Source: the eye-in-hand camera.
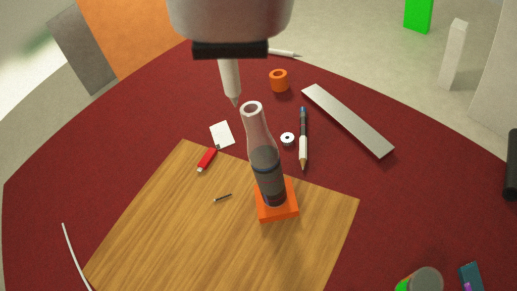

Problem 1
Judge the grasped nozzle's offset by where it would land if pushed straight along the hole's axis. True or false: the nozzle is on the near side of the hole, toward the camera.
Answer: False

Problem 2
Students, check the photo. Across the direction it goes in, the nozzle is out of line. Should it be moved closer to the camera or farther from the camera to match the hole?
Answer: Closer

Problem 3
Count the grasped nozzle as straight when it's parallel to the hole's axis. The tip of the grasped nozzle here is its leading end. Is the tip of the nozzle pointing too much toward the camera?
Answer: No

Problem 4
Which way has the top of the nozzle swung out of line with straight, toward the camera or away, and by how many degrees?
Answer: Toward the camera, 20°

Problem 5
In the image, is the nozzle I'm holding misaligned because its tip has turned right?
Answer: No

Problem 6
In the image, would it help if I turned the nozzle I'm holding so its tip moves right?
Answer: Yes

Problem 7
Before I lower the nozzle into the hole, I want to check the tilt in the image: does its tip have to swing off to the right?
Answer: Yes

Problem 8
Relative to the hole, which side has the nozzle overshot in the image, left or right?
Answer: Left

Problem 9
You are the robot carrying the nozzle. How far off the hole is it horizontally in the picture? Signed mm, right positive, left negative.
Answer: -11 mm

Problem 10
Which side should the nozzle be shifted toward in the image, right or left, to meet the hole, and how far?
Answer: Right, 11 mm
